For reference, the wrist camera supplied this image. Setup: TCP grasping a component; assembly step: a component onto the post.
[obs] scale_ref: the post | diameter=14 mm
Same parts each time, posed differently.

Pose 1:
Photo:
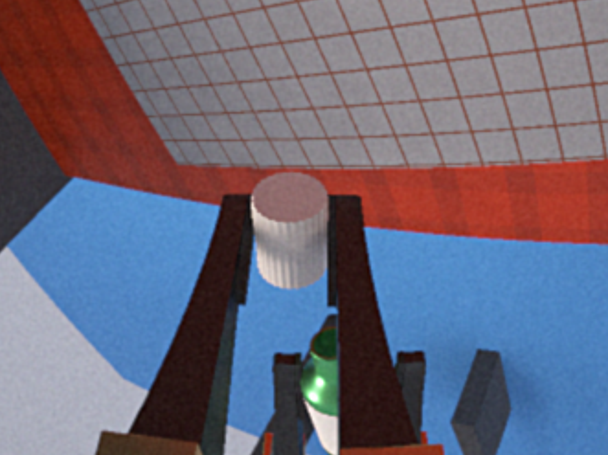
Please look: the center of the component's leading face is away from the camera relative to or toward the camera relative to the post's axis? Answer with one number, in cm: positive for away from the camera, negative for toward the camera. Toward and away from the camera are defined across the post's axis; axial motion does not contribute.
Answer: 0.66
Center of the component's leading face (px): (292, 262)
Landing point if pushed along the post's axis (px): (313, 331)
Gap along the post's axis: 3.09 cm

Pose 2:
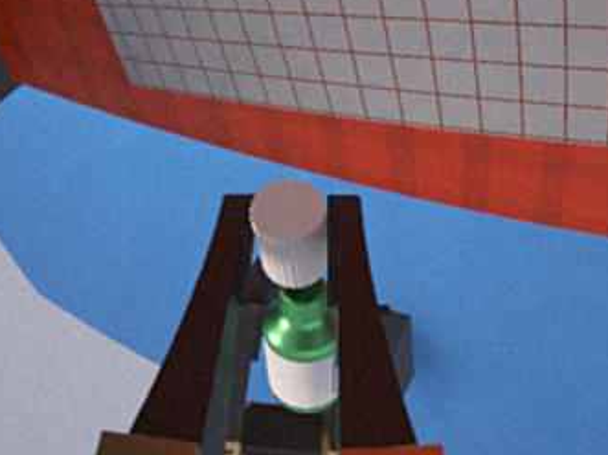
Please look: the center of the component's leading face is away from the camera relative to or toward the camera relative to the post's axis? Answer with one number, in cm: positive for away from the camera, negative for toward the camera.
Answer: 0.08
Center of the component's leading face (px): (296, 258)
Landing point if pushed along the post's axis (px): (297, 284)
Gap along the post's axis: 1.24 cm

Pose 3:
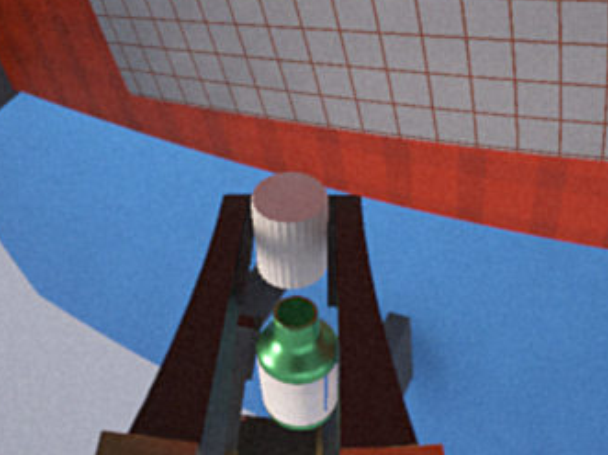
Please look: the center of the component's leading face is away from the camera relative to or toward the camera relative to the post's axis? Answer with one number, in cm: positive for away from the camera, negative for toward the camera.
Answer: 0.00
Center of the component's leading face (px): (292, 262)
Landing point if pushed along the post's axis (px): (295, 312)
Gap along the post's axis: 2.38 cm
